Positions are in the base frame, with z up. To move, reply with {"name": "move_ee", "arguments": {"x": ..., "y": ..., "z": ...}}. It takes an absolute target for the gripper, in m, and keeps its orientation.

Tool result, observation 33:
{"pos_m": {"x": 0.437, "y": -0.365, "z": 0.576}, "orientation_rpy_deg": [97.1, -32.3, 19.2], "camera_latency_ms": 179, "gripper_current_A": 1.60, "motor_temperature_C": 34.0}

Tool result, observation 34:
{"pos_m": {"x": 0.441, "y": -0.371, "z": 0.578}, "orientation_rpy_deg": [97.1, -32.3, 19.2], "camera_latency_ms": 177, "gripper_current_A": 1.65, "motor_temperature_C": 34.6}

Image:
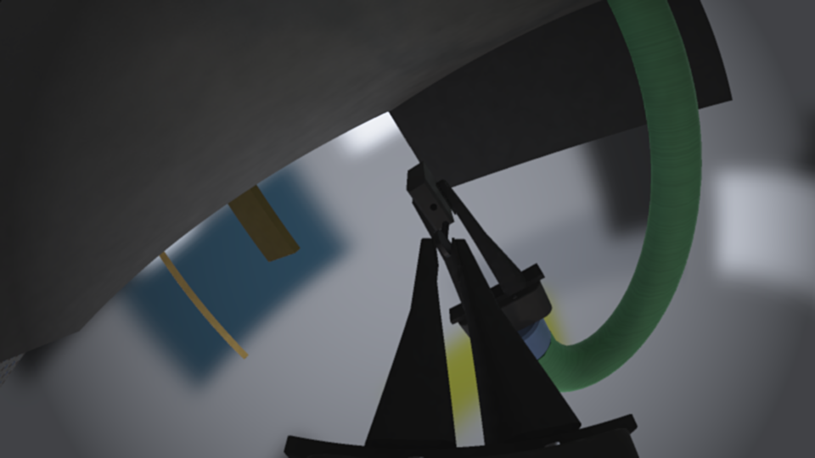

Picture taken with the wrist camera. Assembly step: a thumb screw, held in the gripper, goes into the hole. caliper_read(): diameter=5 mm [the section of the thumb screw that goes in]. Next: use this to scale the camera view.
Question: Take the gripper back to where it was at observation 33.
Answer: {"name": "move_ee", "arguments": {"x": 0.437, "y": -0.365, "z": 0.576}}
